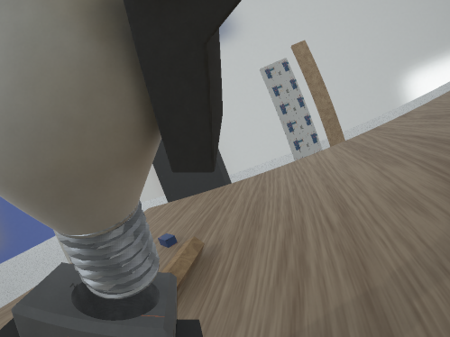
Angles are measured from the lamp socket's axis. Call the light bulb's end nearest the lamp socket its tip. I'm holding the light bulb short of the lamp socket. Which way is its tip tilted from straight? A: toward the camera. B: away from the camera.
B
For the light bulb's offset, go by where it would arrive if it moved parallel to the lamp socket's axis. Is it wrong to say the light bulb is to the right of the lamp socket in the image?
No
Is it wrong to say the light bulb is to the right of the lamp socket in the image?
No
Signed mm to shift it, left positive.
3 mm
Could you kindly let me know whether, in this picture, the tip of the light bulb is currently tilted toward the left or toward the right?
The tip is tilted toward the right.
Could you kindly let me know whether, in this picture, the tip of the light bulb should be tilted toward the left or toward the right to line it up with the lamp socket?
The tip should be tilted toward the left.
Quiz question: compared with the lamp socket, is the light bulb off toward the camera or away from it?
Away from it
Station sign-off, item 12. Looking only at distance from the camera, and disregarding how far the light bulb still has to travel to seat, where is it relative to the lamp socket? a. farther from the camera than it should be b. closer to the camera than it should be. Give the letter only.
a
